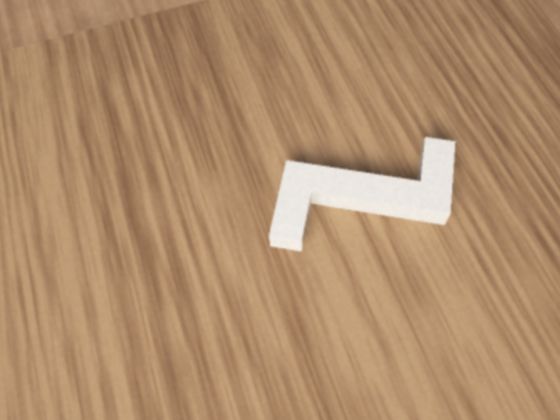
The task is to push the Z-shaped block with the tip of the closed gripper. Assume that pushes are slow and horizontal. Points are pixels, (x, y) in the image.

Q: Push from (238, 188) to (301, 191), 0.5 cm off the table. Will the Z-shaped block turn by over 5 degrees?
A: No
